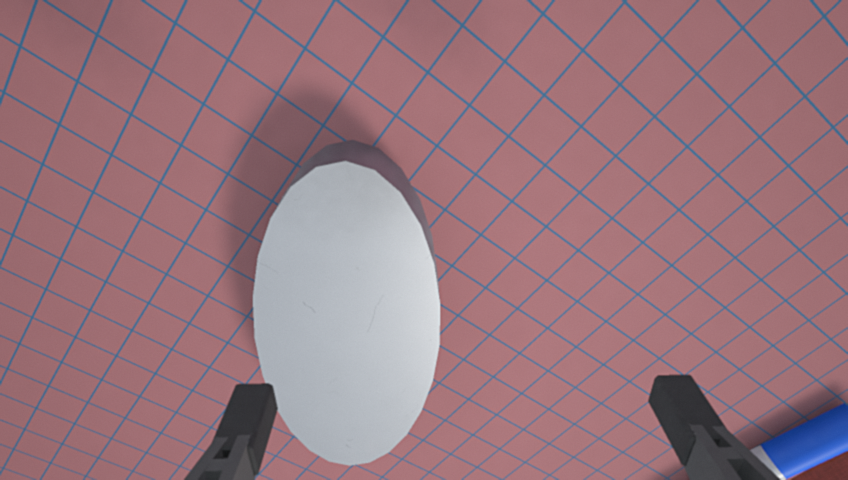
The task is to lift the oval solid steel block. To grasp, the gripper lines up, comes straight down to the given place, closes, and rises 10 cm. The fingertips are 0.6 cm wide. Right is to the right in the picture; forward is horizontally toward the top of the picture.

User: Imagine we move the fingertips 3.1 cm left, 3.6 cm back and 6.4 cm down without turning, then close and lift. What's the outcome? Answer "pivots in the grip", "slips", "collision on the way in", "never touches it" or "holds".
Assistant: holds

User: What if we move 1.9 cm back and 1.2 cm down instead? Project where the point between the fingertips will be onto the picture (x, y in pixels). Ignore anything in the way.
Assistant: (457, 408)
